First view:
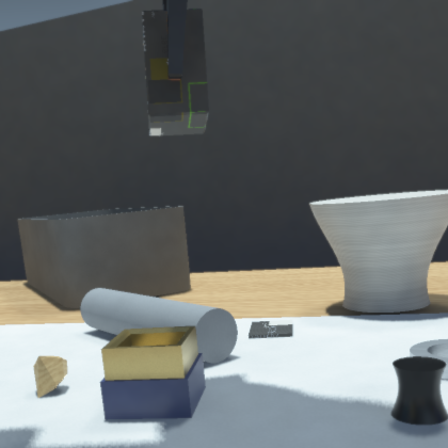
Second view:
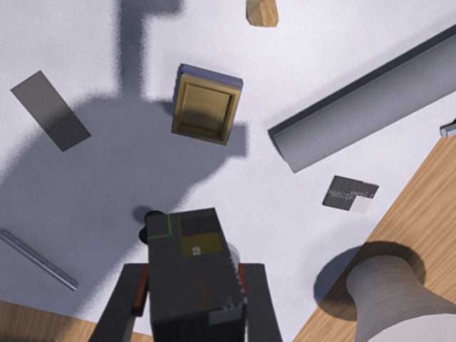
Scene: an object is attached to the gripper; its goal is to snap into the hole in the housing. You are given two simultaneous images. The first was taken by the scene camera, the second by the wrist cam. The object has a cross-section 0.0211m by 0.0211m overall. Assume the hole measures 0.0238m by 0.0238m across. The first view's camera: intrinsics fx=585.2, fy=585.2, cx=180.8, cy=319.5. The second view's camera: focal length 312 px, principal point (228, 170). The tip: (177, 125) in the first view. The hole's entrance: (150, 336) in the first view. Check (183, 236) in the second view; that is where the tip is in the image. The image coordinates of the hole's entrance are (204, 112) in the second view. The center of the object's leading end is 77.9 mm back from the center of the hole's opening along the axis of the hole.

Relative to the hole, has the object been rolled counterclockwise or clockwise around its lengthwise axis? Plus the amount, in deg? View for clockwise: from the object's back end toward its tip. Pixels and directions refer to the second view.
Counterclockwise, 14 degrees
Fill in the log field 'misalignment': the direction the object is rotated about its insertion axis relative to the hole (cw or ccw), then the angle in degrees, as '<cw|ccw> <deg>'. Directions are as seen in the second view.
ccw 14
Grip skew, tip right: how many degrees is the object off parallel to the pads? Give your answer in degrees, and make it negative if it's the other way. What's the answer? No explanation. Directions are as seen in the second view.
-14
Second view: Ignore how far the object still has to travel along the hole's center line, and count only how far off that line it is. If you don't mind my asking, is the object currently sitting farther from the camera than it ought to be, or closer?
farther
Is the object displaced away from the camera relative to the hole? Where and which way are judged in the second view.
Yes
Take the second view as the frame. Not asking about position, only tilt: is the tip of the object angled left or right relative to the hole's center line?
Left
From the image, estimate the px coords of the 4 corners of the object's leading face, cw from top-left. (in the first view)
(150, 116), (207, 113), (202, 133), (151, 136)
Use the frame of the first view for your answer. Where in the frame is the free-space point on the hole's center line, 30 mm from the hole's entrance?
(142, 261)
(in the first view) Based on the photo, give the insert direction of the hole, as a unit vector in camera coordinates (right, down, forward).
[0.10, 0.97, 0.21]
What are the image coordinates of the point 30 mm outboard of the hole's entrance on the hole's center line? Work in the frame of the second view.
(200, 132)
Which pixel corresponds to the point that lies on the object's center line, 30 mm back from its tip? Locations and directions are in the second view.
(197, 315)
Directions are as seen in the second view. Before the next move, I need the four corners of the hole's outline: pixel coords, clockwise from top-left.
(186, 84), (232, 96), (221, 138), (178, 128)
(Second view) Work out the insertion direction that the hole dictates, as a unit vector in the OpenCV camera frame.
[0.00, -0.46, 0.89]
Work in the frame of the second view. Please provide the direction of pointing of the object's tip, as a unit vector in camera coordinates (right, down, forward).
[-0.24, -0.48, 0.84]
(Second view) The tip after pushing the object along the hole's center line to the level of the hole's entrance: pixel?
(201, 145)
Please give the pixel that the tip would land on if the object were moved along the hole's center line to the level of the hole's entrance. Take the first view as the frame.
(197, 333)
